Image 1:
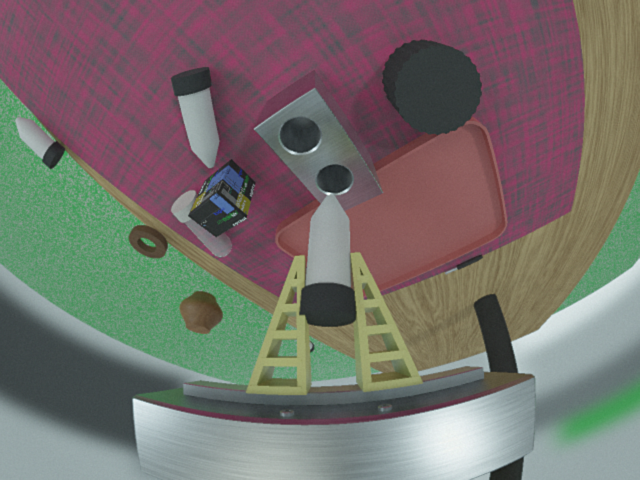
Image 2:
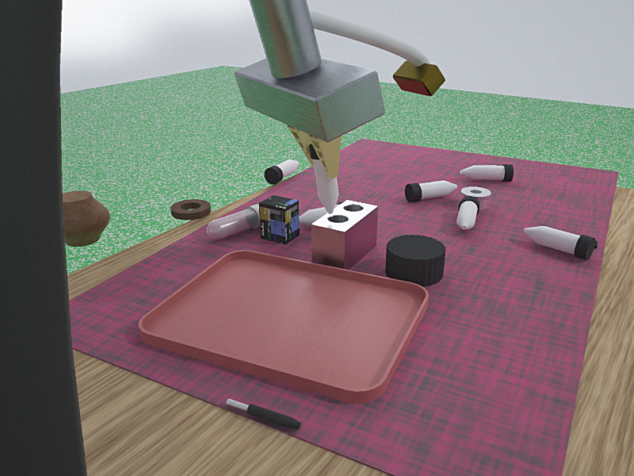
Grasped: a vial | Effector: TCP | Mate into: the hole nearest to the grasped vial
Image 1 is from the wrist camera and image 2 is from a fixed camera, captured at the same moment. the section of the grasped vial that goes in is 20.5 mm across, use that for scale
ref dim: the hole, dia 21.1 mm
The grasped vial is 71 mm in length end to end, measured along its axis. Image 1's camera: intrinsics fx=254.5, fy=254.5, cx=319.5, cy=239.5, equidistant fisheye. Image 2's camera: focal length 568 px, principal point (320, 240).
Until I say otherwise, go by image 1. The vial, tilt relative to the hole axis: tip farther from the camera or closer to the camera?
closer

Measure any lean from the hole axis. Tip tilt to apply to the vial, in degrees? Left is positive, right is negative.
+5°

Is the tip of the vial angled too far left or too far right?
Too far right

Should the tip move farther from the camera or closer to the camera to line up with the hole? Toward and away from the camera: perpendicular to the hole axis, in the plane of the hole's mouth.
closer

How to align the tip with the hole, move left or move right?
right

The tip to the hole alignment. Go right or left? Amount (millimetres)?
right, 3.3 mm
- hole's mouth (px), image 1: (334, 180)
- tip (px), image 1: (330, 197)
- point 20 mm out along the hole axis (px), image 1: (337, 202)
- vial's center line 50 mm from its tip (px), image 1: (328, 275)
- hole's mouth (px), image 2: (338, 218)
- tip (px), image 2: (330, 213)
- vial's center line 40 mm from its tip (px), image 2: (325, 175)
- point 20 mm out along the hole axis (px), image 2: (338, 200)
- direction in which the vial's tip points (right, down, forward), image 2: [0.13, 0.91, 0.40]
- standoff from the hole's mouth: 6.7 mm
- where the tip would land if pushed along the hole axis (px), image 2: (330, 219)
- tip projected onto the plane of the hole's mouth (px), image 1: (330, 190)
